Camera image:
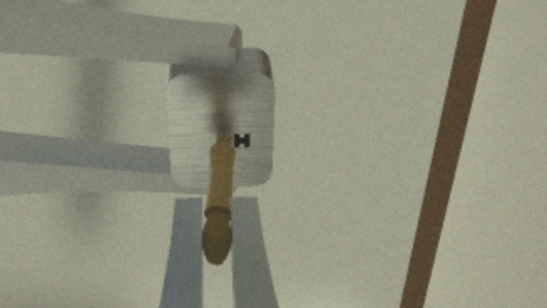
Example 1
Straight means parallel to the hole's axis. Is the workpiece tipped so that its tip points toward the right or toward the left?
Its tip points toward the right.
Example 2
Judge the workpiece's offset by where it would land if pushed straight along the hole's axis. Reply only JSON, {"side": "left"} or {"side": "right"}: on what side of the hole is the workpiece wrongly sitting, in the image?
{"side": "left"}
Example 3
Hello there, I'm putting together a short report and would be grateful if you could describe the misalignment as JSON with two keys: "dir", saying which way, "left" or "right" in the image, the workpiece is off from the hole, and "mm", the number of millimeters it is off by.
{"dir": "left", "mm": 5.1}
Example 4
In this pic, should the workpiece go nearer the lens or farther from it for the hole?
Farther
